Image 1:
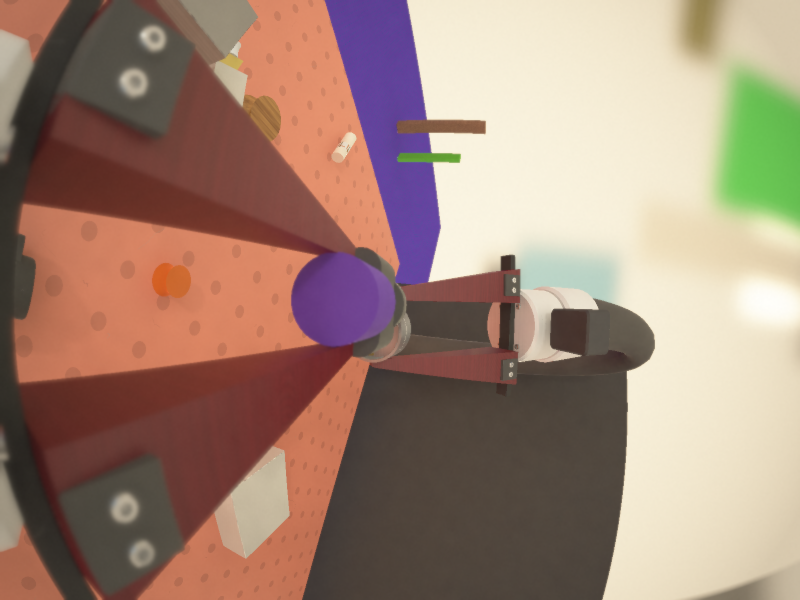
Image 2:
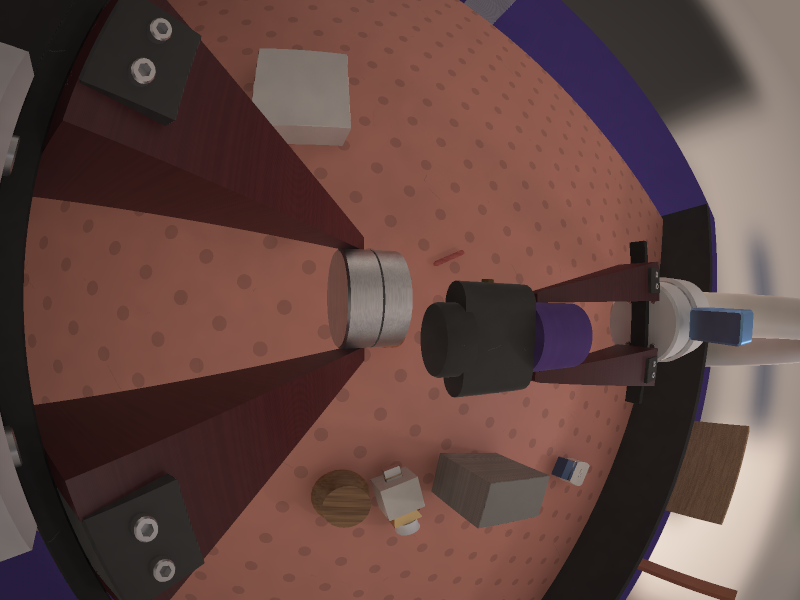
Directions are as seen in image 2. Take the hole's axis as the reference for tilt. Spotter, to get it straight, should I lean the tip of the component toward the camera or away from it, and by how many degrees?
Toward the camera, 7°
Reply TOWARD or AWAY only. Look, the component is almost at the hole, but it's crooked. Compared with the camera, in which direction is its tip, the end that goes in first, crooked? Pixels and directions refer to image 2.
AWAY
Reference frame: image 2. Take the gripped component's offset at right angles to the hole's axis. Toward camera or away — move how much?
9.4 mm away from the camera.
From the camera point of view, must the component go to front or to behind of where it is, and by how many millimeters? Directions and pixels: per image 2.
To behind, 9.4 mm
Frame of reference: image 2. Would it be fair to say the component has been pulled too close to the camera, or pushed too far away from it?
pulled
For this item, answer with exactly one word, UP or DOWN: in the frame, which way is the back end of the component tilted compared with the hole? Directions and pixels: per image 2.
DOWN
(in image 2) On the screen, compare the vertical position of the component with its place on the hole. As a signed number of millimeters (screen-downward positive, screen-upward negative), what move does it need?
-17.9 mm
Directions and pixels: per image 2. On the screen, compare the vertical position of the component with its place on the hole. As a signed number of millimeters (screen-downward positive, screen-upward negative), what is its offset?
+17.9 mm
